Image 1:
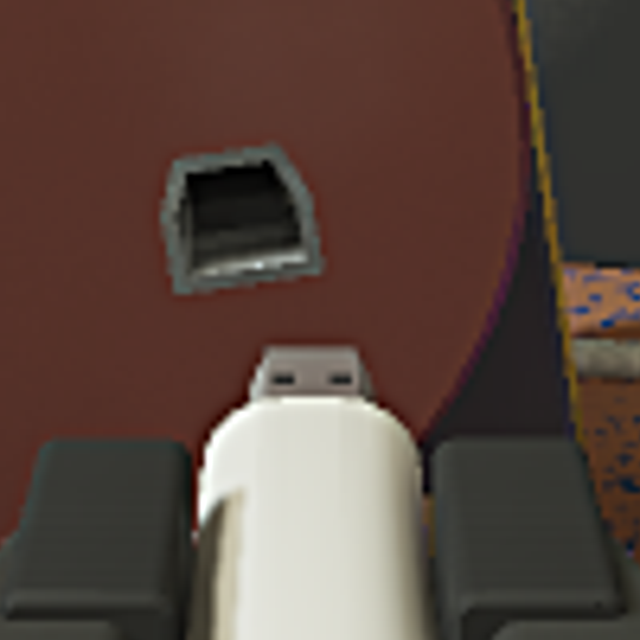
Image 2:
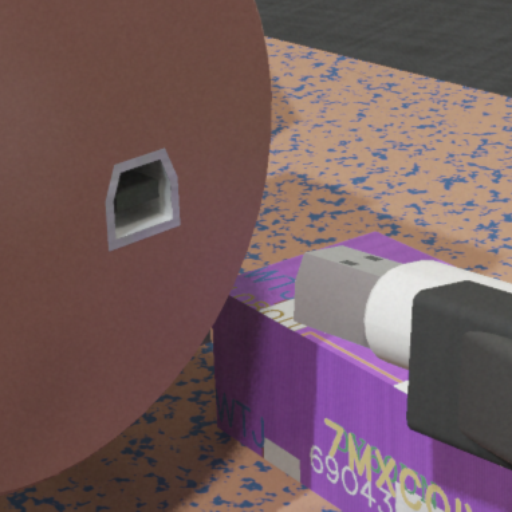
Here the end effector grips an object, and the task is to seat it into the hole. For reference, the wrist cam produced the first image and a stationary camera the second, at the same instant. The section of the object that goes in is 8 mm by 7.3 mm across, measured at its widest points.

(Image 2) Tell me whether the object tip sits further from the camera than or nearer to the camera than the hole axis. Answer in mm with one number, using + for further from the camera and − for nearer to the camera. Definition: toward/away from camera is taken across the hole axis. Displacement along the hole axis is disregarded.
6
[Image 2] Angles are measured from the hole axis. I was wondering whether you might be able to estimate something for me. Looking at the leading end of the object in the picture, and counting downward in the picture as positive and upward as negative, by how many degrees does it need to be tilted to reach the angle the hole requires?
-3°
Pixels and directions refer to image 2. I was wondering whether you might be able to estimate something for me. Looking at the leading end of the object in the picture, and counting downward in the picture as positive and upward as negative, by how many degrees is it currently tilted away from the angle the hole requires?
+3°
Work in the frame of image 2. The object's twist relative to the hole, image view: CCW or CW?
CW
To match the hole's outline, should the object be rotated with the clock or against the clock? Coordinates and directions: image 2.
against
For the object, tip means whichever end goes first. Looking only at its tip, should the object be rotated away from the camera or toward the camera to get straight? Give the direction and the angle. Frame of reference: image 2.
Toward the camera, 2°
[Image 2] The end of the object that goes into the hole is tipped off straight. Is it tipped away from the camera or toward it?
away
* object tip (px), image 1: (311, 402)
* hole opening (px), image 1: (237, 218)
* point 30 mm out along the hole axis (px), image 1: (229, 387)
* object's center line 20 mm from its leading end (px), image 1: (312, 528)
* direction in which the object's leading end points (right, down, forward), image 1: [-0.03, -0.23, 0.97]
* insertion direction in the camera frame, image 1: [-0.03, -0.29, 0.96]
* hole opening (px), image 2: (142, 197)
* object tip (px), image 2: (320, 281)
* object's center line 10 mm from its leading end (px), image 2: (390, 305)
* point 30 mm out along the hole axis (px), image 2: (331, 271)
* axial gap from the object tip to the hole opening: 24 mm
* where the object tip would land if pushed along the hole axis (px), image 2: (173, 222)
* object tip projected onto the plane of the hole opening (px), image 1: (308, 267)
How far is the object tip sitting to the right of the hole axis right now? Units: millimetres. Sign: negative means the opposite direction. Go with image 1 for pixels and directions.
5
